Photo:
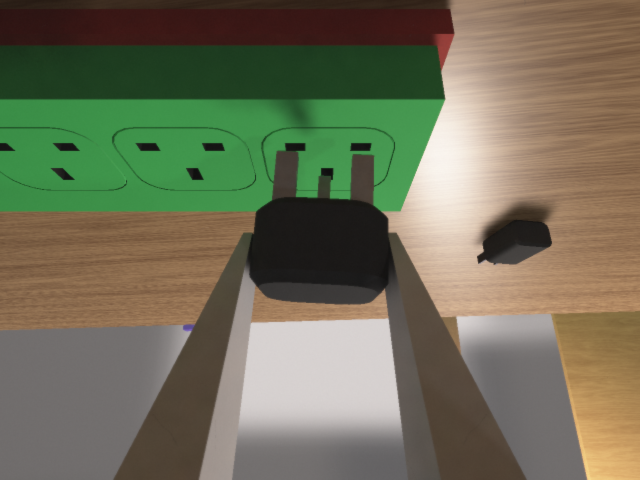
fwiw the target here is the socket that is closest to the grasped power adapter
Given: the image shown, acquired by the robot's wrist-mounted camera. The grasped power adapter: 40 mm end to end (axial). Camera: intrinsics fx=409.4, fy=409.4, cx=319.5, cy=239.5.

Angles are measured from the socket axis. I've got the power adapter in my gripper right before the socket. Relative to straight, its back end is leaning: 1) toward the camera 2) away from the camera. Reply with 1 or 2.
2

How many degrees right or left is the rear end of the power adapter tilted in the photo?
3° left.

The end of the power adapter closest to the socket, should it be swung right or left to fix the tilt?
It should be swung left.

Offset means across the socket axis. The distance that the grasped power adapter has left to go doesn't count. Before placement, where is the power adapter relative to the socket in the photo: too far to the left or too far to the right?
It's too far to the left.

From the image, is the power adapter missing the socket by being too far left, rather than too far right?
Yes

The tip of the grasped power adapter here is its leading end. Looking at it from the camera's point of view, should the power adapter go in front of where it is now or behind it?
behind

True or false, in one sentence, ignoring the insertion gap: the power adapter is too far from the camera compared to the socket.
False, it is not too far from the camera.

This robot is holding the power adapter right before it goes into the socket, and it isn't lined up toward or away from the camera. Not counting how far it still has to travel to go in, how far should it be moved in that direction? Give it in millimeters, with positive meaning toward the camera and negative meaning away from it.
-13.5 mm
